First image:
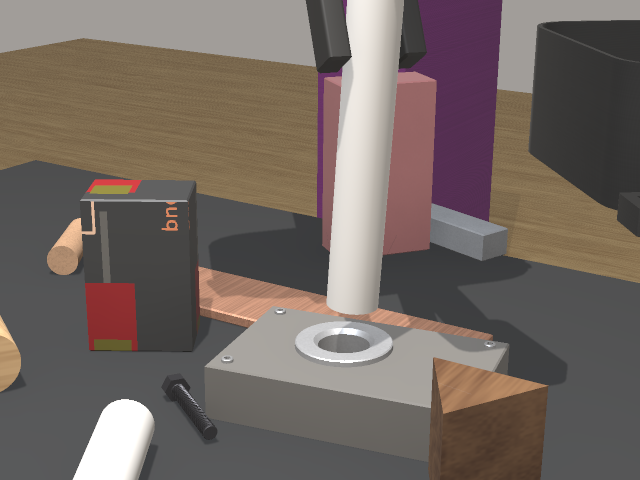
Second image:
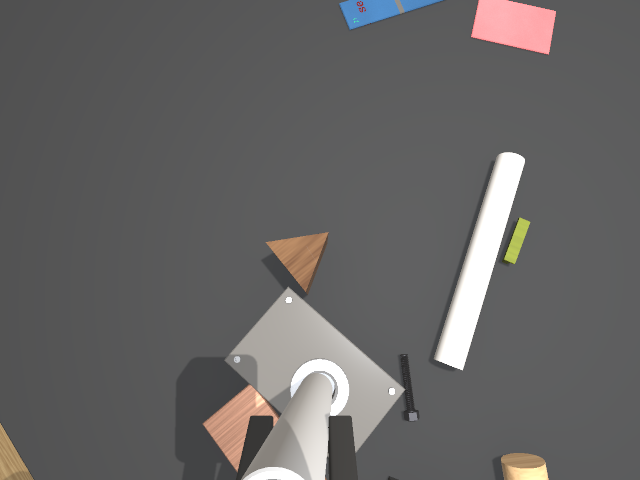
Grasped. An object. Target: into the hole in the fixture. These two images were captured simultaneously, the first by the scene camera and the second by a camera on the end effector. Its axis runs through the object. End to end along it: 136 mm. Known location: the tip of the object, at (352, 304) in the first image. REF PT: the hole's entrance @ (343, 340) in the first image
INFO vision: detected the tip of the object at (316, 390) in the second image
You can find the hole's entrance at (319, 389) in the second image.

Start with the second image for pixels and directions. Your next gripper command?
Swing the object's back end 2.7° right, pivoting on its leading end. Shift the object 1.8 mm right and 2.3 mm down in the image. Then push it straight in.
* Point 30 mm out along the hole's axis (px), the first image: (345, 255)
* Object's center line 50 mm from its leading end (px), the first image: (363, 156)
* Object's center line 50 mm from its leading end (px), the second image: (309, 411)
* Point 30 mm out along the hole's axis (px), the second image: (319, 402)
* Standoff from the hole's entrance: 13.5 mm
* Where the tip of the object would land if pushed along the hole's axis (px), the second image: (316, 385)
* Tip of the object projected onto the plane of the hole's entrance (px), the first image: (351, 342)
